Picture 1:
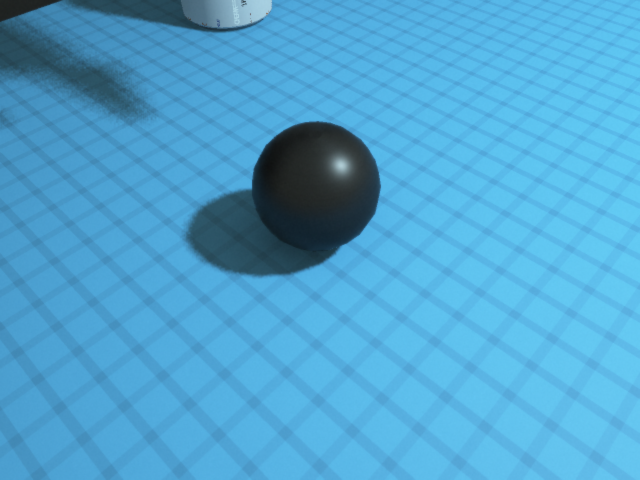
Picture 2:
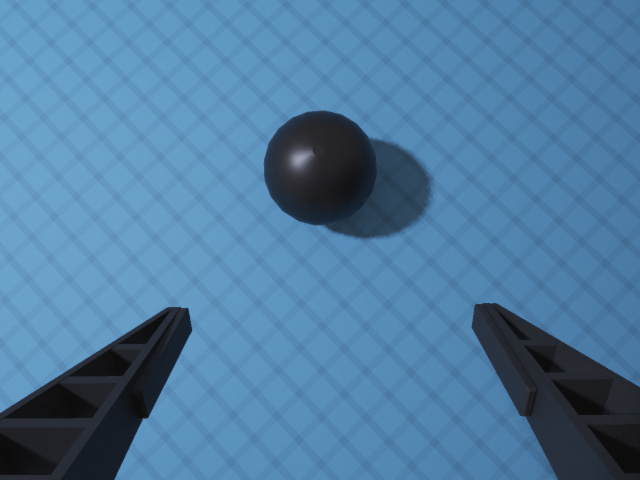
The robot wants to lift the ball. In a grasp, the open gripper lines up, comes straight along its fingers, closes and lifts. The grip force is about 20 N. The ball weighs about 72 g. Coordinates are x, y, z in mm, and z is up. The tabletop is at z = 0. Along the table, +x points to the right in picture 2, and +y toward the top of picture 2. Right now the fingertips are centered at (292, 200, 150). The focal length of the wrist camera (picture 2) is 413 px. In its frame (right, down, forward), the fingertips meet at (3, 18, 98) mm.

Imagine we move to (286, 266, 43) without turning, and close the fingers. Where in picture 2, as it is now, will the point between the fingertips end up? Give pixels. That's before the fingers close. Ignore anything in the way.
(319, 174)

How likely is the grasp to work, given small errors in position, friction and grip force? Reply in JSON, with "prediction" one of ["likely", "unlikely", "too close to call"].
{"prediction": "too close to call"}

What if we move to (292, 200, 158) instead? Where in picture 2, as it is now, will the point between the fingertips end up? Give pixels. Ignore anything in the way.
(330, 319)
